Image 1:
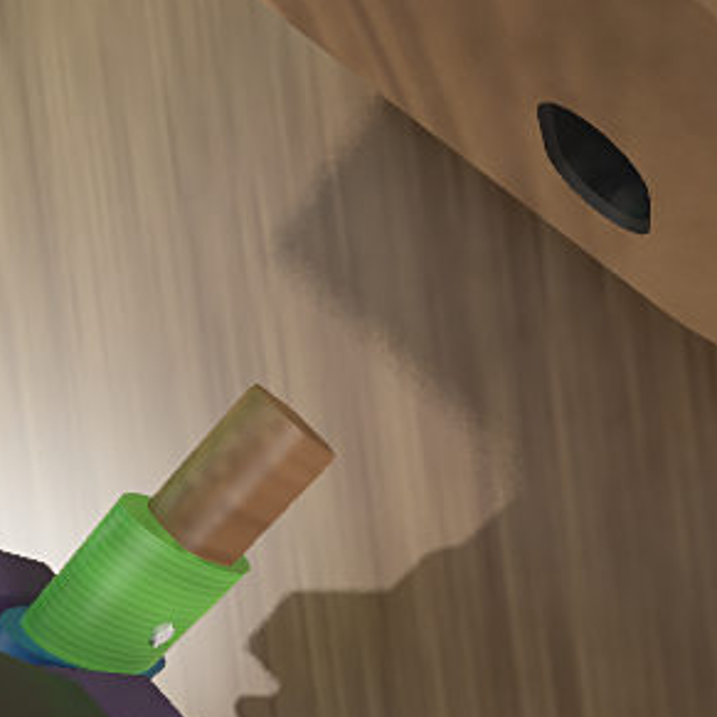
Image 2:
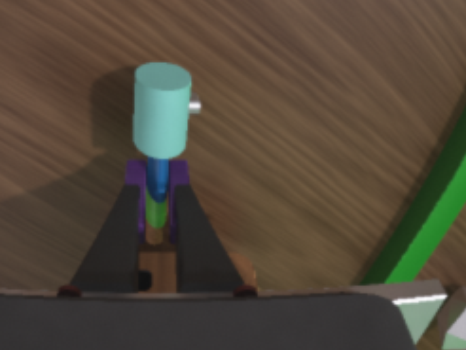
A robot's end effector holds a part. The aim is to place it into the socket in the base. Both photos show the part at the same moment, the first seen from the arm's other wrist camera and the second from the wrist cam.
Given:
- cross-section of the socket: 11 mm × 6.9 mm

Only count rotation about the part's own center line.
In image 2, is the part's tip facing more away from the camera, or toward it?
away
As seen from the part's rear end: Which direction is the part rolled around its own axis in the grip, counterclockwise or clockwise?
counterclockwise
